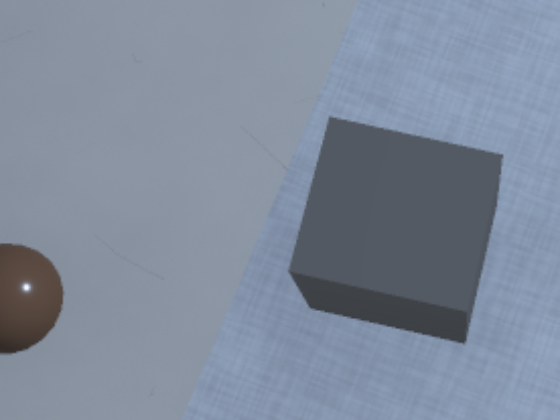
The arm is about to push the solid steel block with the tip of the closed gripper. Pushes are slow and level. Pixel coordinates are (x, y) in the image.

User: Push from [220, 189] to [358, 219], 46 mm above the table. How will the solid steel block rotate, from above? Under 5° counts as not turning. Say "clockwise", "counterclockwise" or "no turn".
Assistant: no turn
